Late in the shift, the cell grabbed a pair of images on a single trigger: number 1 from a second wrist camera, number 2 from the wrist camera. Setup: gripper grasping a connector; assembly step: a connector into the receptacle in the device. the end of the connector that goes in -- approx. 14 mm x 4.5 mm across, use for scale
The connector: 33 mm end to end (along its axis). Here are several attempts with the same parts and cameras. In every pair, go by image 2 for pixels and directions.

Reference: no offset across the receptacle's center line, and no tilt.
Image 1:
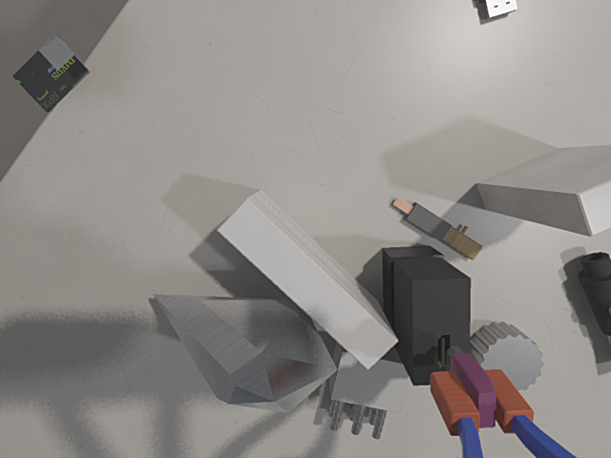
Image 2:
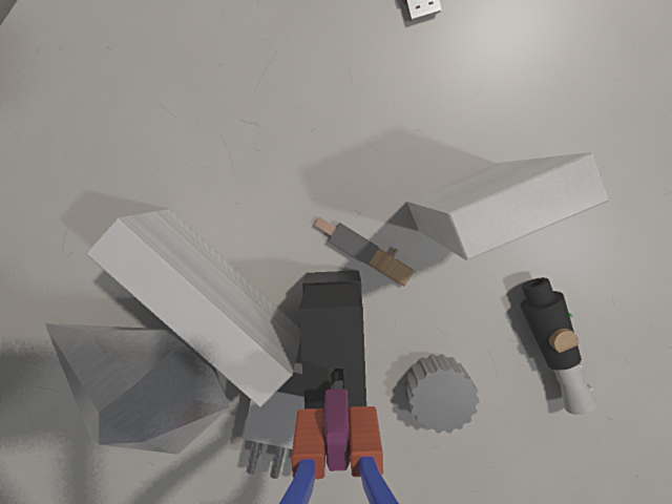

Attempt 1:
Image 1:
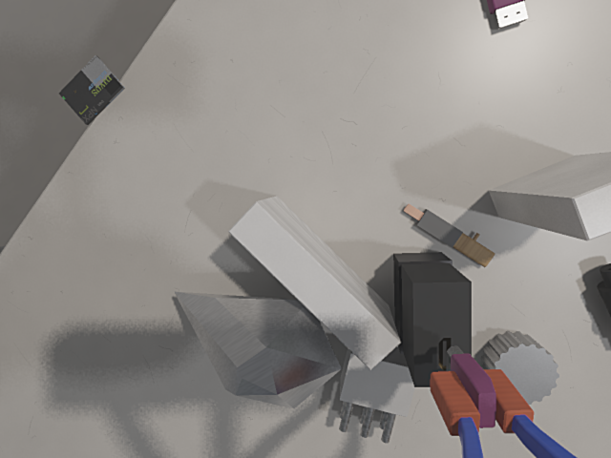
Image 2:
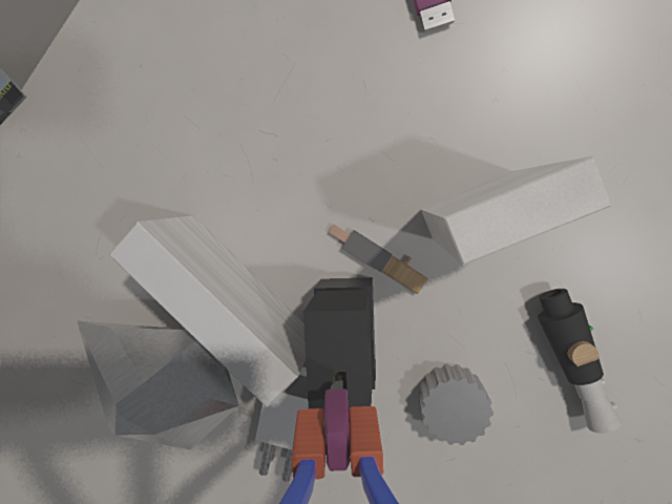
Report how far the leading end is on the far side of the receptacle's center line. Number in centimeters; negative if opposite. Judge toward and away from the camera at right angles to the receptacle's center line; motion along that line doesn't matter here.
-0.2
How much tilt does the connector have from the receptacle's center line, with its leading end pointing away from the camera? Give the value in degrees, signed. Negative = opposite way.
-0.6
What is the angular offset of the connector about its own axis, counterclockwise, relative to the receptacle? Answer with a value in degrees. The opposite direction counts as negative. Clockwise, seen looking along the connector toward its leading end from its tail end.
0.0
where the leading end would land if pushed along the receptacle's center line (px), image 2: (340, 385)

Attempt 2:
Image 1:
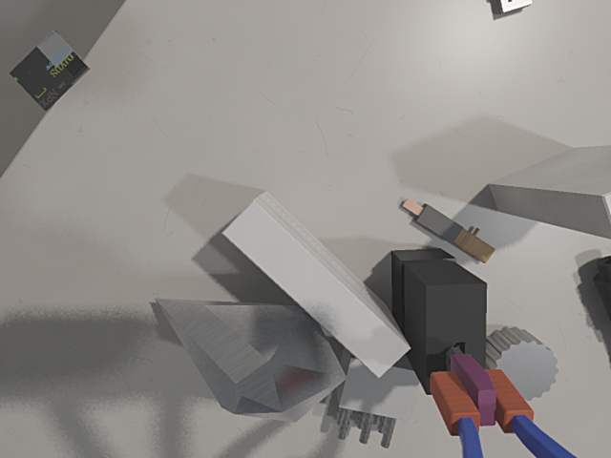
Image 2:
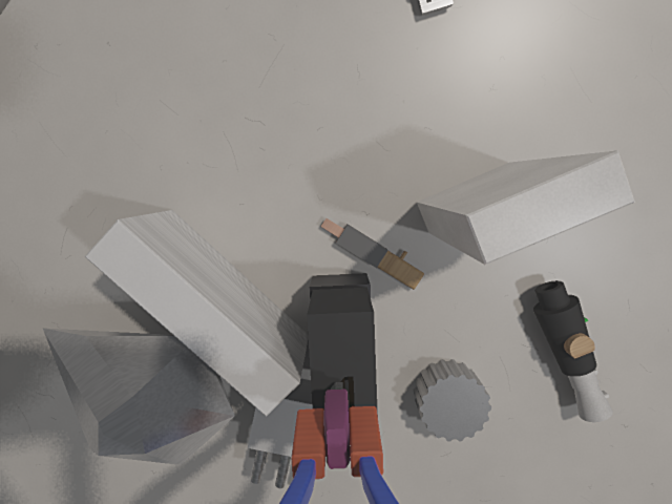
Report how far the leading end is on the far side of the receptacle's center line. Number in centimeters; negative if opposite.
0.1
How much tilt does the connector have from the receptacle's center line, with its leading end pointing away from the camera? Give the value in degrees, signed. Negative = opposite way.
2.8
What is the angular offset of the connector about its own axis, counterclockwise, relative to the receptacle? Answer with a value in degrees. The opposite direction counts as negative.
0.0
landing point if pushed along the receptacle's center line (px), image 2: (337, 397)

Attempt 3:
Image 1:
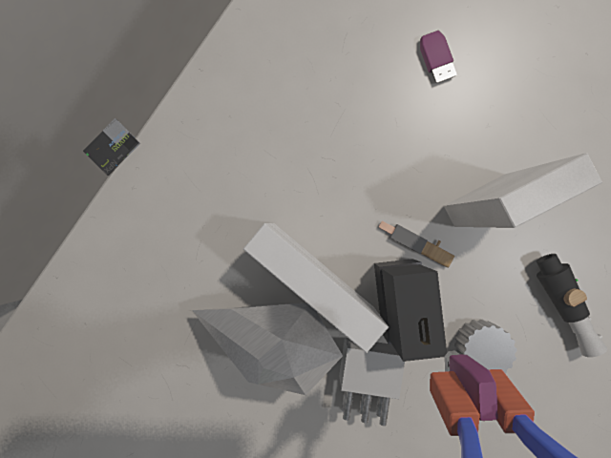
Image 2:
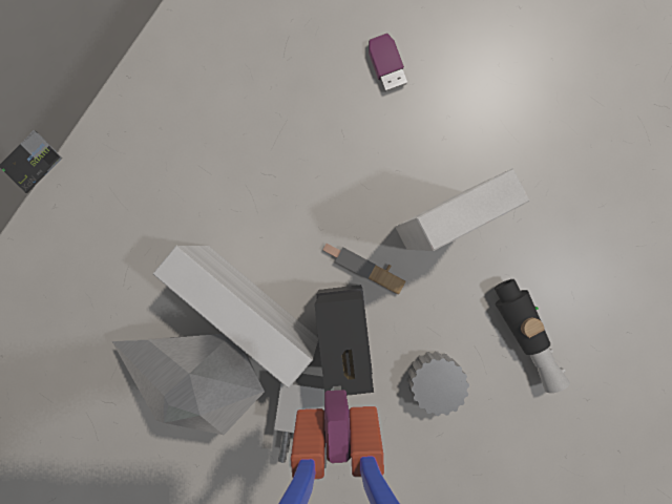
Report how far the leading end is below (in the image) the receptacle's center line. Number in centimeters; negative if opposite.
0.0
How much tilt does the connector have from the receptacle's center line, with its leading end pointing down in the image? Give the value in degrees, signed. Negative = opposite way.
1.4
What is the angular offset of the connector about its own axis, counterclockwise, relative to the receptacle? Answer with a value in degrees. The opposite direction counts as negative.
-4.1
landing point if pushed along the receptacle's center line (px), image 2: (338, 364)

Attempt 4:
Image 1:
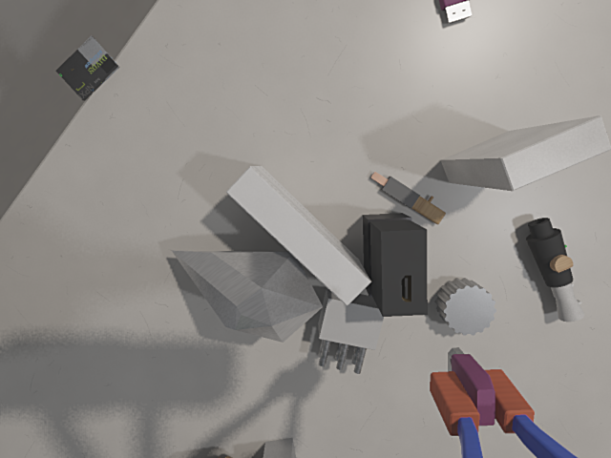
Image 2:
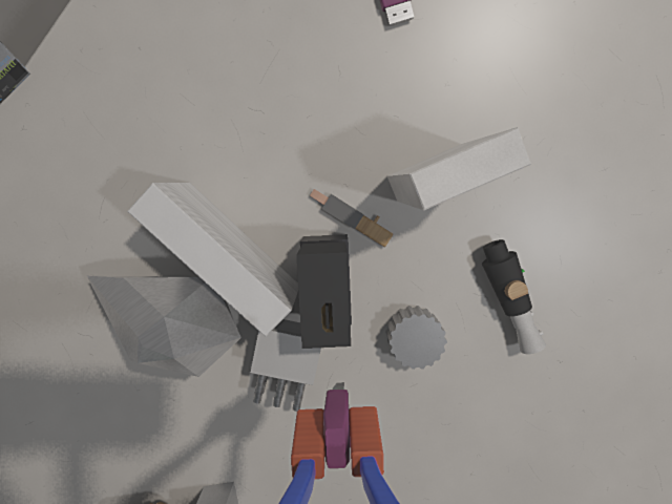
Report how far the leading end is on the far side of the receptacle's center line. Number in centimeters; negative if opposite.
1.3
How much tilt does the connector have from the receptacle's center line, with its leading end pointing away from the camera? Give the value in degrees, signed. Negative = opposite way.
3.0
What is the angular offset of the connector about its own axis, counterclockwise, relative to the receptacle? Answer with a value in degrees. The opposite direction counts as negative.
0.0
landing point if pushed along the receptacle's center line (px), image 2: (338, 344)

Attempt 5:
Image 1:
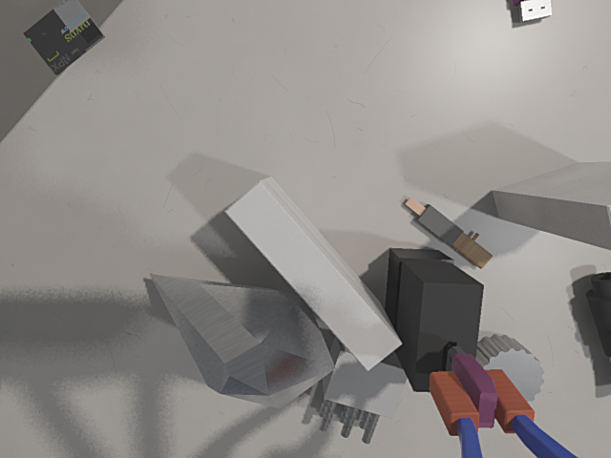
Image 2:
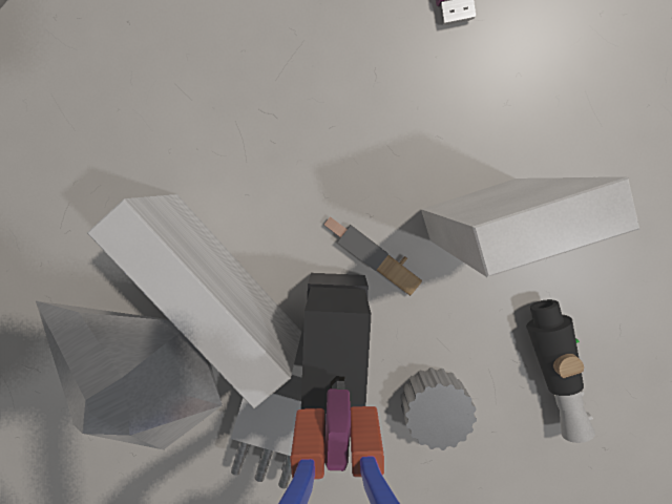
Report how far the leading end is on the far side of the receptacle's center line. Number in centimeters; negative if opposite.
0.0
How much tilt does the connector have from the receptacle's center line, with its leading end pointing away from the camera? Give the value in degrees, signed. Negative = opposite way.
0.0
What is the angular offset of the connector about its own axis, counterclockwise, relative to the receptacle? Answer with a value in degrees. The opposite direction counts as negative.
0.0
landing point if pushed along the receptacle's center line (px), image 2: (337, 394)
